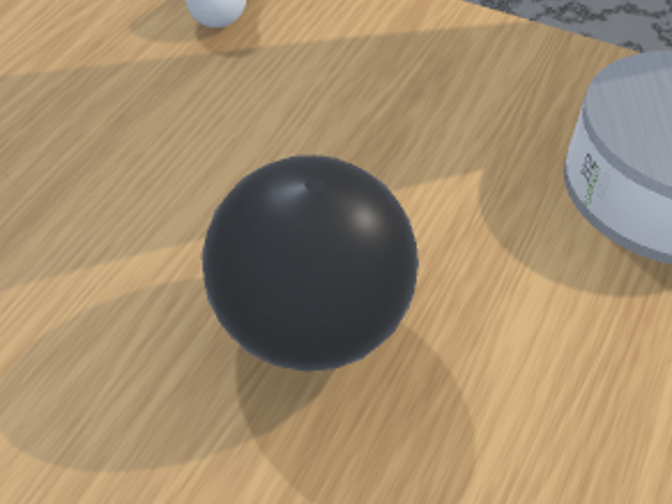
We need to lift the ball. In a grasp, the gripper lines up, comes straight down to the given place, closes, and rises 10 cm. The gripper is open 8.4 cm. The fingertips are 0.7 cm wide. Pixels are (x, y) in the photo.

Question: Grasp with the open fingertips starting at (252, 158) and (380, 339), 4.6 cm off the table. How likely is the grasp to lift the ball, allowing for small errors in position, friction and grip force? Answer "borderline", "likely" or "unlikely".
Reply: borderline
